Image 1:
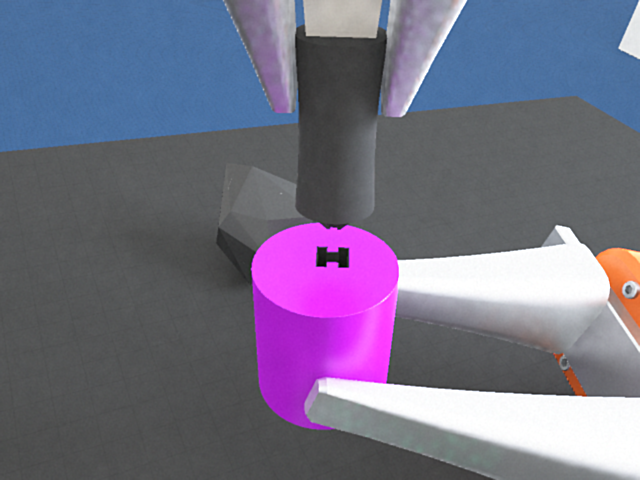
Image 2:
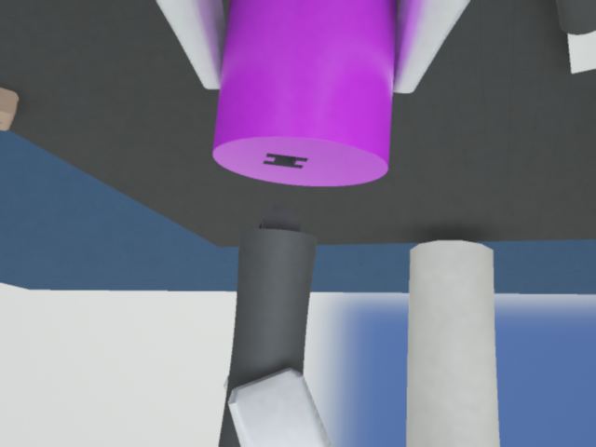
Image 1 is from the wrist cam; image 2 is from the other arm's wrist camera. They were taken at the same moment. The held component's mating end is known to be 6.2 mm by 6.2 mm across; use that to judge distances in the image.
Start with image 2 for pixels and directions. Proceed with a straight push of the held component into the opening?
Yes. It's lined up and straight, so slide it straight in.

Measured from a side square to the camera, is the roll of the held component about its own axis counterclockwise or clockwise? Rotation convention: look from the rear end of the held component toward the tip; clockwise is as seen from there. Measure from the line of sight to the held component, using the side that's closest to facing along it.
clockwise
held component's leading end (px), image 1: (333, 225)
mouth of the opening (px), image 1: (332, 256)
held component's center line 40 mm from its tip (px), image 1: (341, 25)
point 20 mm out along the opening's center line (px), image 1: (335, 174)
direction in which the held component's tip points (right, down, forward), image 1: [-0.02, 0.80, 0.60]
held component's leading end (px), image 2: (280, 206)
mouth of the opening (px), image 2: (285, 161)
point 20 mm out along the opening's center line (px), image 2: (274, 277)
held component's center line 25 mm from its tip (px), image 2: (267, 358)
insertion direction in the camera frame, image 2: [0.08, -0.98, 0.17]
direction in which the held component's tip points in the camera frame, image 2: [0.08, -0.98, 0.17]
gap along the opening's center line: 8.0 mm
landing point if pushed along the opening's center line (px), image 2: (285, 161)
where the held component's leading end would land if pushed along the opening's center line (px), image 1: (332, 256)
